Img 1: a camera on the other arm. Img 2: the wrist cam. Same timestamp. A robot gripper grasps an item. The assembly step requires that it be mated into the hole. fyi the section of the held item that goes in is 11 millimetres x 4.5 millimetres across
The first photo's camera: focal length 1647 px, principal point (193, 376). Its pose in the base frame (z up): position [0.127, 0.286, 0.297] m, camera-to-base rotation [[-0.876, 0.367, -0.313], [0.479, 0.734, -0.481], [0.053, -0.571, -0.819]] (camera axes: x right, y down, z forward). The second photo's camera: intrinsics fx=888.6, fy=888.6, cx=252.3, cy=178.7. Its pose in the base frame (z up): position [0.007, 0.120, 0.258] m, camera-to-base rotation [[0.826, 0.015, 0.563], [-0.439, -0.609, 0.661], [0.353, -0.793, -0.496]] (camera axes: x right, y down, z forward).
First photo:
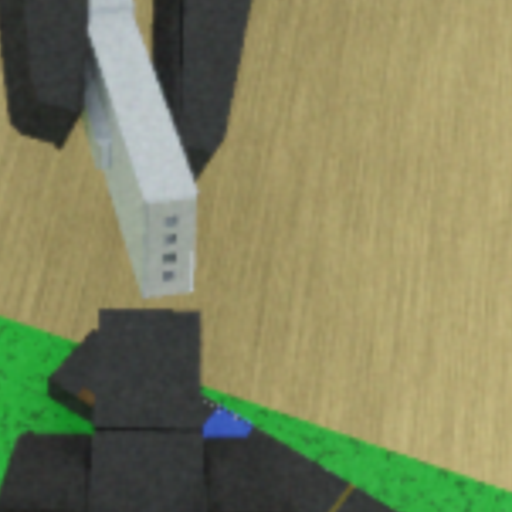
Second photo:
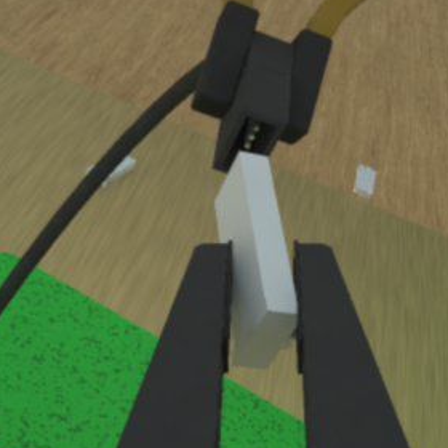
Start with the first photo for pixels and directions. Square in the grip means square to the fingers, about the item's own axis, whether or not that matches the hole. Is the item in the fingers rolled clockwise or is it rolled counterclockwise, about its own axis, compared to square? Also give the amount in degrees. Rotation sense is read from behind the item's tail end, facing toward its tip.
Clockwise, 22°
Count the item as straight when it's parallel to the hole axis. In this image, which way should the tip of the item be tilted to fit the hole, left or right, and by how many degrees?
Left, 13 degrees
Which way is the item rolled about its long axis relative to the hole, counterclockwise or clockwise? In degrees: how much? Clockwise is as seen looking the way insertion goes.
0°
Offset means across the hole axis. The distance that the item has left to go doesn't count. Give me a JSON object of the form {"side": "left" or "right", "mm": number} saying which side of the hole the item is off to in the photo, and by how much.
{"side": "right", "mm": 2}
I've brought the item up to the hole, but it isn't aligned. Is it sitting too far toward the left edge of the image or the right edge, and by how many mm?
The right edge, 2 mm
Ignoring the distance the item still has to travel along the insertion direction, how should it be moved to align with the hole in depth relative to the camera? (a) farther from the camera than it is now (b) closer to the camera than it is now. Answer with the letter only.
a
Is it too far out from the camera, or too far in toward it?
Too far in toward the camera, 3 mm.
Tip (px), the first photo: (169, 249)
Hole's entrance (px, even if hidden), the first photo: (149, 371)
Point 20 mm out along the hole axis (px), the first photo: (152, 210)
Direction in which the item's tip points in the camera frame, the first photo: [0.22, 0.69, -0.68]
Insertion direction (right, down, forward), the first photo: [0.00, 0.71, -0.70]
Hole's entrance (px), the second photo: (248, 147)
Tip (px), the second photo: (240, 178)
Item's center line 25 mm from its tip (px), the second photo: (262, 312)
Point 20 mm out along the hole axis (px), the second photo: (238, 232)
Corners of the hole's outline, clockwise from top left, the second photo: (246, 115), (277, 126), (250, 177), (221, 167)
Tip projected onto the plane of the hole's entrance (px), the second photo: (246, 131)
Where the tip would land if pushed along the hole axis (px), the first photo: (169, 345)
